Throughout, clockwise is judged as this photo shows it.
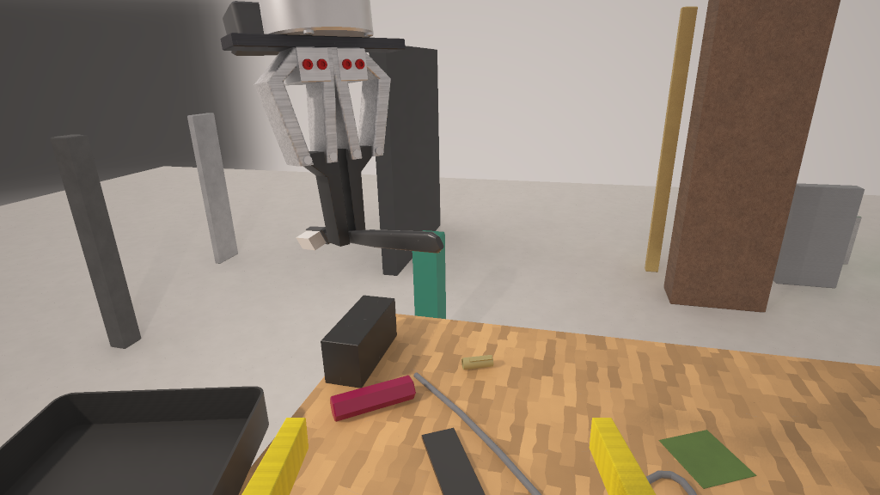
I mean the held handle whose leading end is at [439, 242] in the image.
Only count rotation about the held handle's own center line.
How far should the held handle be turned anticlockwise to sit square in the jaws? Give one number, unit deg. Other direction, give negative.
-19.1

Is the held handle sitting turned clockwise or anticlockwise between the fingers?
Anticlockwise
